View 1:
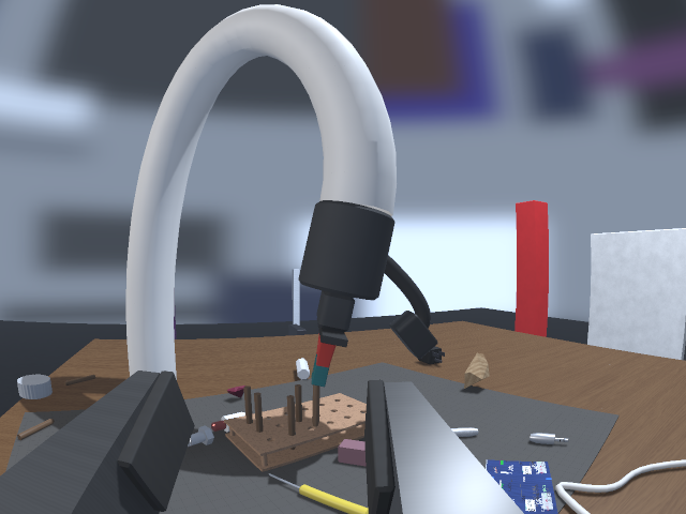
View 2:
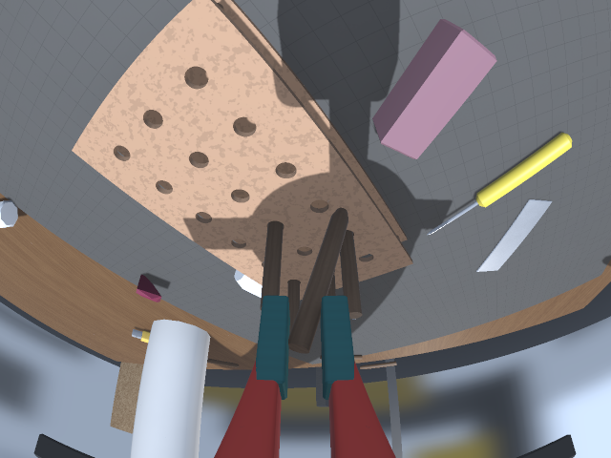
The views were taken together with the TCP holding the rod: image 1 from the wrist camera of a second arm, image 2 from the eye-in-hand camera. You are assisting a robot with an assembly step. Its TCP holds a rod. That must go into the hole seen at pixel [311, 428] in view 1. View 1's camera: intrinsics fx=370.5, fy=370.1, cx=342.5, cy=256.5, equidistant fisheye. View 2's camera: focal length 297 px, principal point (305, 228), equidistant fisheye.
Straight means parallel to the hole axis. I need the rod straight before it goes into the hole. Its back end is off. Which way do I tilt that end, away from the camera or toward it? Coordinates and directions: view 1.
Toward the camera.
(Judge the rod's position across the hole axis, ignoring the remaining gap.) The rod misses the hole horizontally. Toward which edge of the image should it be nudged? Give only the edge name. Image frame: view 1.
left
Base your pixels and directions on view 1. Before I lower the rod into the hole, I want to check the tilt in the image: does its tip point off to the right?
No
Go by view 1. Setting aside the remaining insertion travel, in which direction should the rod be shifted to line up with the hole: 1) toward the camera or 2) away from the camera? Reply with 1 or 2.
2
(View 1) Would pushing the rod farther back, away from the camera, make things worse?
No
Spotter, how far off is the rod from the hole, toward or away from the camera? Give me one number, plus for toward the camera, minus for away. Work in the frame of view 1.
+7.6 mm
